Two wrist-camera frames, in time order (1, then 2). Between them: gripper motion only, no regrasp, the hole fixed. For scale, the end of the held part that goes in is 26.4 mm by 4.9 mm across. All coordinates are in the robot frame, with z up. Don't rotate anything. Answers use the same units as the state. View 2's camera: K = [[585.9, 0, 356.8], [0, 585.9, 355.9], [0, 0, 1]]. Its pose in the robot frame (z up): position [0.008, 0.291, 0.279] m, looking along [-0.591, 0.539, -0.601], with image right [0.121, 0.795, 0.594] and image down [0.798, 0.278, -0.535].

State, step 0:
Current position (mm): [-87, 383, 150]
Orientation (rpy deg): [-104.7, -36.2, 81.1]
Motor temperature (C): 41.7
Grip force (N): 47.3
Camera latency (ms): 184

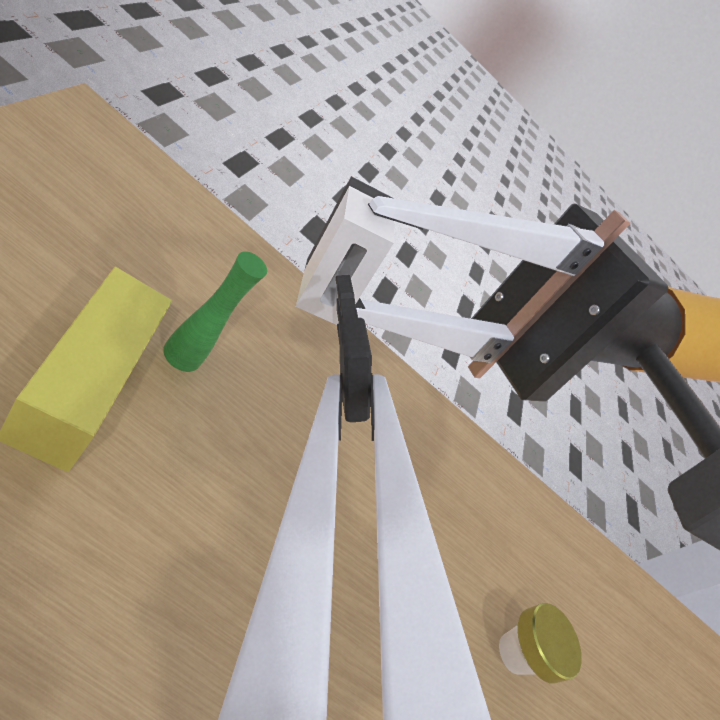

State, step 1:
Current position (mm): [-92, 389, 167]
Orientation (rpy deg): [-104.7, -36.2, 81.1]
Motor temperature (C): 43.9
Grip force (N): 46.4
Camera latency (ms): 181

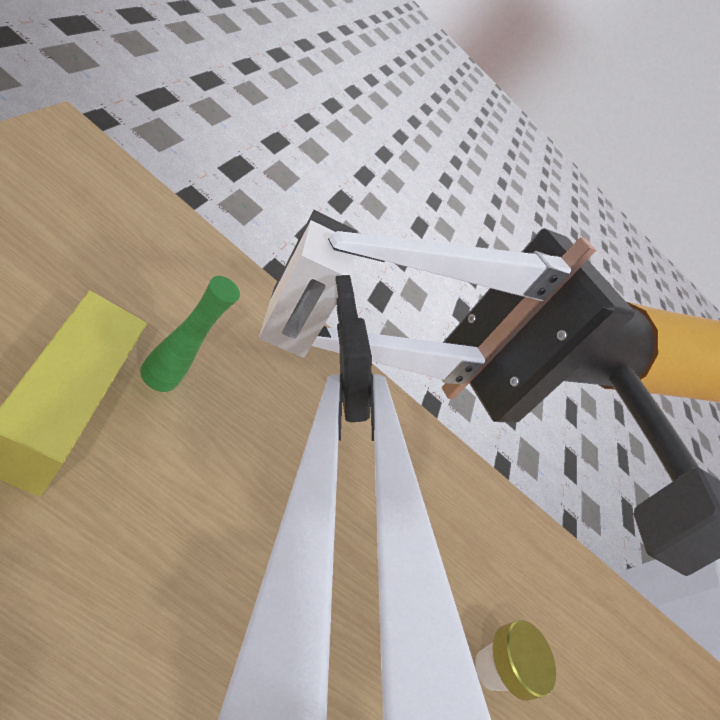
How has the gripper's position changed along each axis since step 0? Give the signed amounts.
[-5, 6, 17]
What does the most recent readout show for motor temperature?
43.9 C
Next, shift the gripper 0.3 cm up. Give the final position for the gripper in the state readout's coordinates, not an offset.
[-92, 389, 170]
